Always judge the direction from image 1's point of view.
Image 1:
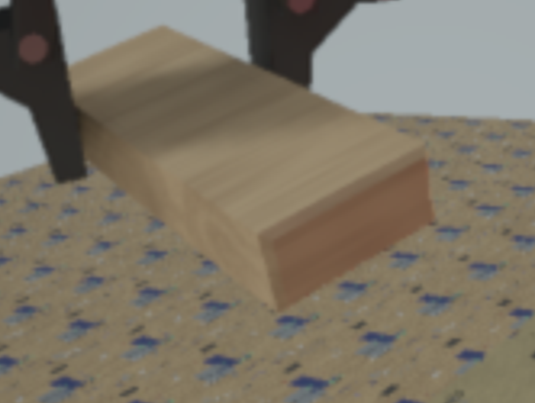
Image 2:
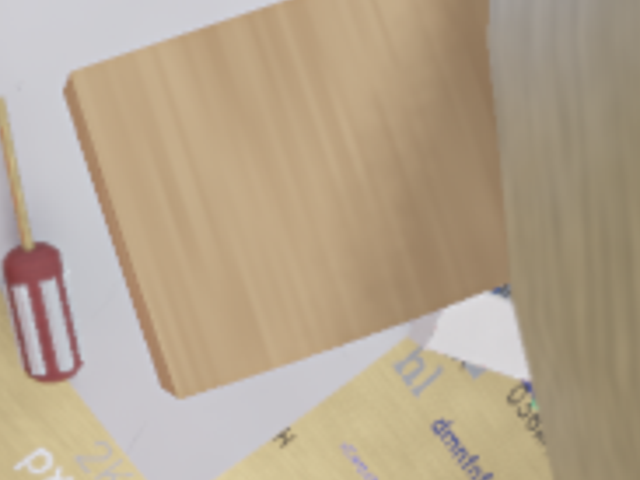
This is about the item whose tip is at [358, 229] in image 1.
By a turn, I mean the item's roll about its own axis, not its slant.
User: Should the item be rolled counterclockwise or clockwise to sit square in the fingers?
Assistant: Clockwise
